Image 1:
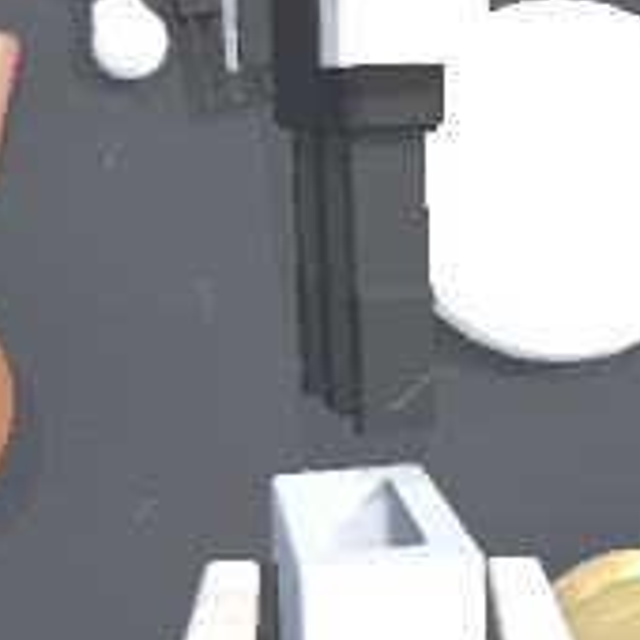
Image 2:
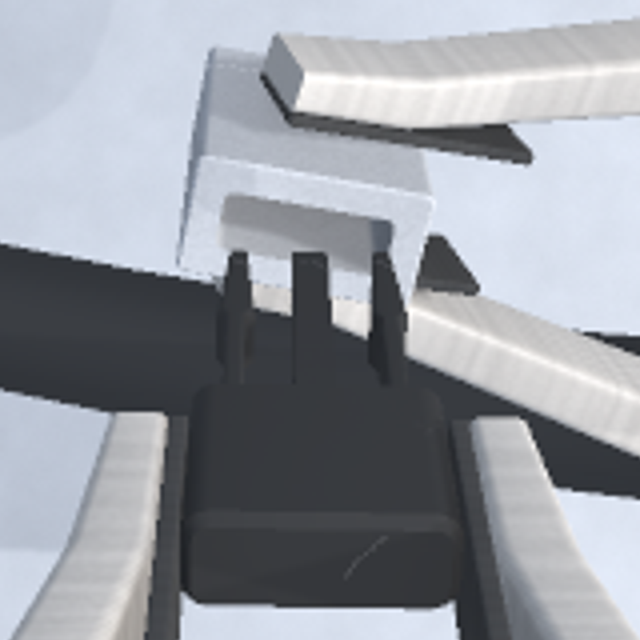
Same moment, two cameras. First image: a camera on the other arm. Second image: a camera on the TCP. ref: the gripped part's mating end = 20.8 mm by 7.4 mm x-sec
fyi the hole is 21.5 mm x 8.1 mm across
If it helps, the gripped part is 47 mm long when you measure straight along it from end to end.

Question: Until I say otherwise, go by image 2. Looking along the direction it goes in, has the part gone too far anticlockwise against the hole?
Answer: Yes
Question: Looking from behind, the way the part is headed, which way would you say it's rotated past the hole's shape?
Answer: Counterclockwise.
